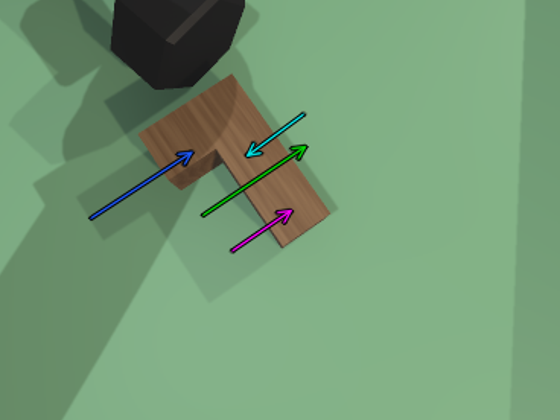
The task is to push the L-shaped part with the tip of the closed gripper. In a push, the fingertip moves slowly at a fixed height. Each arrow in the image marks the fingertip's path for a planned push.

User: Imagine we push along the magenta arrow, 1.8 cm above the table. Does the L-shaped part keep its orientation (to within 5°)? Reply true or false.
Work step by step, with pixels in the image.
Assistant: The push goes from [232, 250] to [290, 210].
In the image, it goes mostly right.
The center of mass is at [239, 160].
The push's line passes below the center of mass.
Pushing right, below the center of mass, turns it counterclockwise.
Answer: false
